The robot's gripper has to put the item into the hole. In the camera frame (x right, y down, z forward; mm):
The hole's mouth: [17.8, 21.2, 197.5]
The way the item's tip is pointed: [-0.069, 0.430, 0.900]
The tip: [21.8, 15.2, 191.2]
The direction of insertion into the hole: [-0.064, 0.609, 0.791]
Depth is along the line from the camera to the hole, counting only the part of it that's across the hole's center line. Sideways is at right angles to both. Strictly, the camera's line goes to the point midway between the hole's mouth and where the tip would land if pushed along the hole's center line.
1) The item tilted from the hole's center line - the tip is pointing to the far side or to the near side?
far side
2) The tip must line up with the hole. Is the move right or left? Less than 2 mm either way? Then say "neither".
left
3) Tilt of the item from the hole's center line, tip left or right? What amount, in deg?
4° left
